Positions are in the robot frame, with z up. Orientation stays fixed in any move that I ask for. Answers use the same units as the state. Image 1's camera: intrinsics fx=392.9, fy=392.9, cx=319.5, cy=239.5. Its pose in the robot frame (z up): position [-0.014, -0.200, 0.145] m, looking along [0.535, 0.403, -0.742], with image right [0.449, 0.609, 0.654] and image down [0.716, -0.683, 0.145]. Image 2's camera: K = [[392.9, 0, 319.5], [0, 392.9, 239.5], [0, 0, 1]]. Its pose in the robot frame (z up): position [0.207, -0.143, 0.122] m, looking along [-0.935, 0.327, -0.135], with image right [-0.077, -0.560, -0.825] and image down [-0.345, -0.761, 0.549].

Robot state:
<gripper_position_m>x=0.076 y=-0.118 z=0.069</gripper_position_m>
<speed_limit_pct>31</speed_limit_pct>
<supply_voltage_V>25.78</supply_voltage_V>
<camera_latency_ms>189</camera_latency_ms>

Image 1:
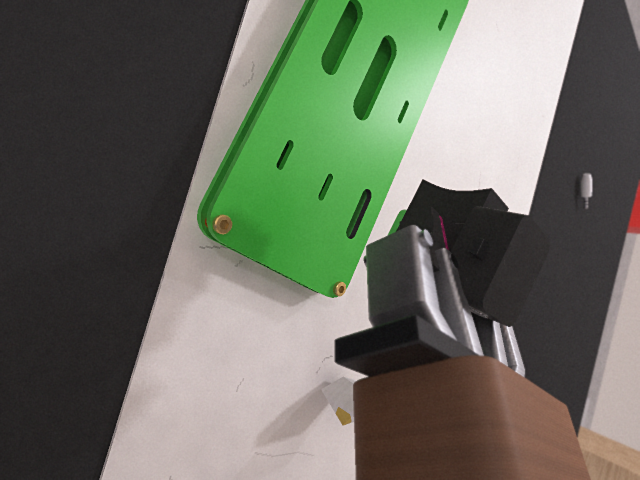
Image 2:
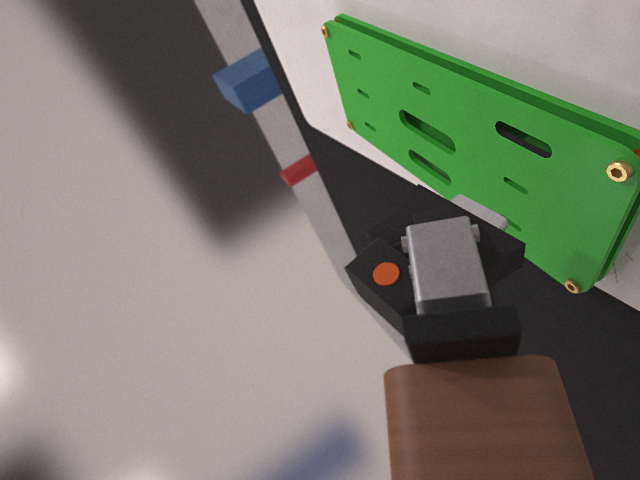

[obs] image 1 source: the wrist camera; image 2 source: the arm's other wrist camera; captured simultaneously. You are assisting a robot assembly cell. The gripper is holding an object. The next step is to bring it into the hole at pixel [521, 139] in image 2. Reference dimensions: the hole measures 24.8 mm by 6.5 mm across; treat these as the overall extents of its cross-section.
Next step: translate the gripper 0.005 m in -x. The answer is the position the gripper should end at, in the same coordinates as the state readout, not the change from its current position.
x=0.071 y=-0.118 z=0.069
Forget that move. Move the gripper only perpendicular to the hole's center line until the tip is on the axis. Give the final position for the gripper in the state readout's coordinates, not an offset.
x=0.079 y=-0.106 z=0.069
